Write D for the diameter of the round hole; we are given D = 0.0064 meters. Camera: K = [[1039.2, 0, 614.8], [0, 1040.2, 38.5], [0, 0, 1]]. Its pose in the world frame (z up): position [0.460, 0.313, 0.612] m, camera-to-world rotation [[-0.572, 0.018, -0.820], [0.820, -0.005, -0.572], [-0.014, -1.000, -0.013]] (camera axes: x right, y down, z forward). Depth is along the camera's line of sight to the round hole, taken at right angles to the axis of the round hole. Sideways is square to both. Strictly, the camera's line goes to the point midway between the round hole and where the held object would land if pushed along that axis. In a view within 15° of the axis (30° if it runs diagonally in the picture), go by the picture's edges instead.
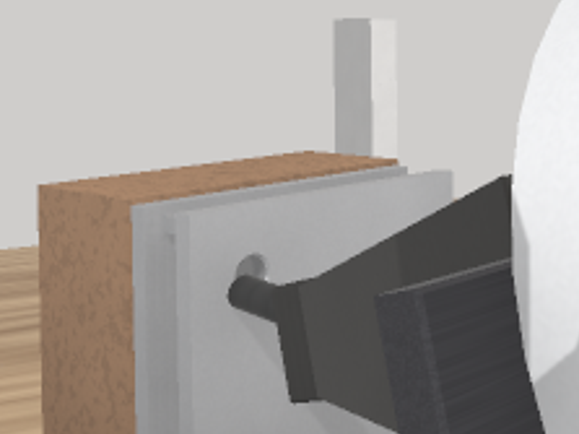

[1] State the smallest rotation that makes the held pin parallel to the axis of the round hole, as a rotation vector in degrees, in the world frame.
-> [4, 0, 0]

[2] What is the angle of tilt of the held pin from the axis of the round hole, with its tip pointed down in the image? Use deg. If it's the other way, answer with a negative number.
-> -4.1

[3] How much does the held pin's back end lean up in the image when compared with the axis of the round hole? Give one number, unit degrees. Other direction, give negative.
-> -4.1

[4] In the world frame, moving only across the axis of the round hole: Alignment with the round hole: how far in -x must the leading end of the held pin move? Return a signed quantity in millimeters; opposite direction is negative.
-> 2.7

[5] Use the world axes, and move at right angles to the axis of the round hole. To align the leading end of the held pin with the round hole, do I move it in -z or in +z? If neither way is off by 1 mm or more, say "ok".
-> +z

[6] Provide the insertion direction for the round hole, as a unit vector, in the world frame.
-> [-0.03, -1.00, 0.00]

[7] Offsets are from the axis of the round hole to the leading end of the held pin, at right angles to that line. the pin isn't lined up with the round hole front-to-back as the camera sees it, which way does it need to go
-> back, away from the camera

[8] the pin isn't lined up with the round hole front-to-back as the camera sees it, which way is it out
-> forward, toward the camera

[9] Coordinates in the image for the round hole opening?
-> [252, 274]

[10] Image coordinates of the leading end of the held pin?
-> [240, 290]

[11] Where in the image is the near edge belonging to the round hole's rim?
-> [238, 271]

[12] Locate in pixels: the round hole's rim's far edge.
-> [266, 277]

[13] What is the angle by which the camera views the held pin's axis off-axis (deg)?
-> 37.3

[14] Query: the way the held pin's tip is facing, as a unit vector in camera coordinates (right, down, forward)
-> [-0.80, -0.07, 0.60]

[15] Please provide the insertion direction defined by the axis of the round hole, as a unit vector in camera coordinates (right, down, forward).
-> [-0.81, 0.00, 0.59]

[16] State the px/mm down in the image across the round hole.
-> 5.8

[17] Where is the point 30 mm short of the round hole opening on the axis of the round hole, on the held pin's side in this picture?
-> [361, 298]

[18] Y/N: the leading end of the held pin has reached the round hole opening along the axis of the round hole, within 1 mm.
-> yes

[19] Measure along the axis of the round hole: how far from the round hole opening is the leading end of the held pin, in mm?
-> 0.3 mm

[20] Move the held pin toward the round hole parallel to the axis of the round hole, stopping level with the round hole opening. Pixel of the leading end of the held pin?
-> [239, 290]
